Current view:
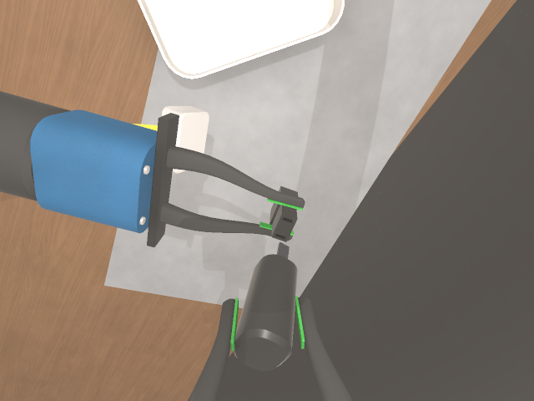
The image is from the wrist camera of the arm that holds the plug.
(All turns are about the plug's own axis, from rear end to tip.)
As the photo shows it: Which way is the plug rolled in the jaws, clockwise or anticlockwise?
Clockwise
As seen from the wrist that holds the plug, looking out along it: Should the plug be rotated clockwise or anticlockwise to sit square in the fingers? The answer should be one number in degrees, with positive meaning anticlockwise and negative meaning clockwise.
30
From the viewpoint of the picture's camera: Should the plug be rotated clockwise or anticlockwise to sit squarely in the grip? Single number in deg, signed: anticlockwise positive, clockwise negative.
30
